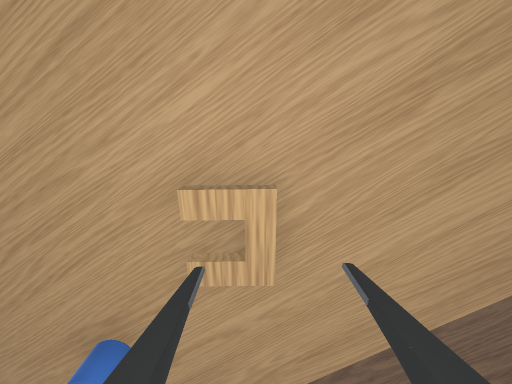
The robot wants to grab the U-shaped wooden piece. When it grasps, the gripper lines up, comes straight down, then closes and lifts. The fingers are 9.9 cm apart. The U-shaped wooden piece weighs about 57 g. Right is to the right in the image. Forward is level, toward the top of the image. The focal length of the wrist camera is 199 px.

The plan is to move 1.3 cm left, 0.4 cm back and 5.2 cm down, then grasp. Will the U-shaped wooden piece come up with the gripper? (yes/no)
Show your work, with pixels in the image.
Open fingertips: (205, 237) and (306, 234)
Their height above the table: 0.9 cm
Way in: clear.
The fingers overlap it by 0.6 cm from their tips.
Width at the pads: 2.9 cm
Once gripped, the pads press on it head-on.
Weight: about 57 g
Center of mass: (236, 237), 2.4 cm horizontally from the middle of where it's gripped
The pads can hold that.
Answer: yes
